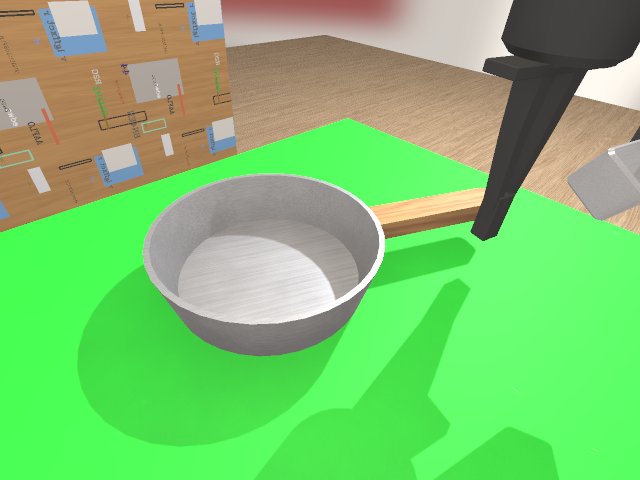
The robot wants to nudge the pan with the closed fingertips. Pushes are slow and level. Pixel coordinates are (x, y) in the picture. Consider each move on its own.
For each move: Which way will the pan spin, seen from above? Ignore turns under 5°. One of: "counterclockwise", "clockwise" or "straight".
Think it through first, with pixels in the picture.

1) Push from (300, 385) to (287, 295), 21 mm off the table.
Center of mass: (281, 258)
Looking along the push, its line passes 1 mm left of the center of mass.
That leaves almost no lever to turn it.
Answer: straight

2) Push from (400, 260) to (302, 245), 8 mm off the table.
Center of mass: (281, 258)
Looking along the push, its line passes 23 mm right of the center of mass.
Pushing on the right turns it counterclockwise.
Answer: counterclockwise

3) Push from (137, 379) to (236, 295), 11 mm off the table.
Center of mass: (281, 258)
Looking along the push, its line passes 2 mm left of the center of mass.
That leaves almost no lever to turn it.
Answer: straight
